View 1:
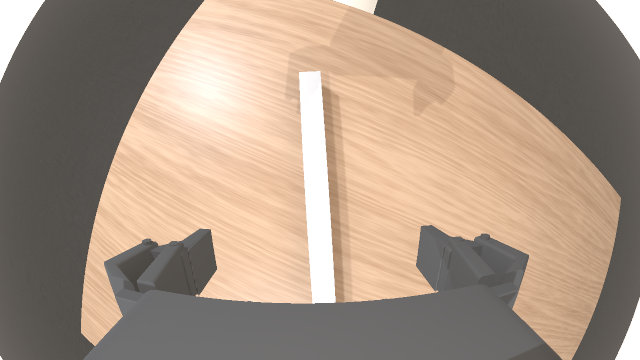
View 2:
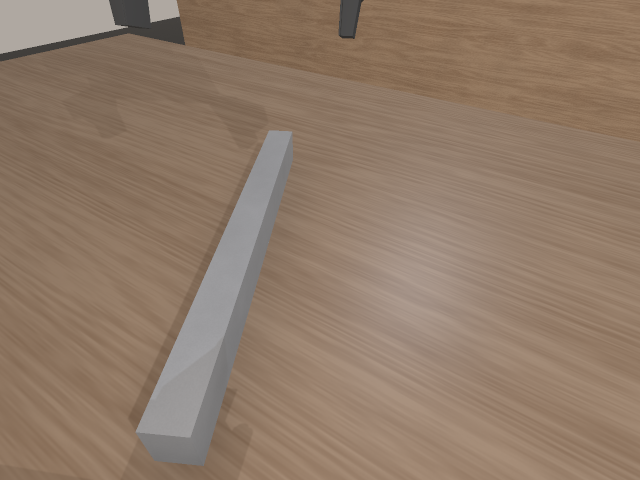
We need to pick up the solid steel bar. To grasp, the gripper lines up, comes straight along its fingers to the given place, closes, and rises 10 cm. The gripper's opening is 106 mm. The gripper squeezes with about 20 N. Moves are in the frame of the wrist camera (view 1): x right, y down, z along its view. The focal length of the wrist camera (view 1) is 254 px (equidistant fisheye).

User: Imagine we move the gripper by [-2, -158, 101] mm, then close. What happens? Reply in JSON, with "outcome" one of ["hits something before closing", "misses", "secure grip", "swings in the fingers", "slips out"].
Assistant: {"outcome": "misses"}
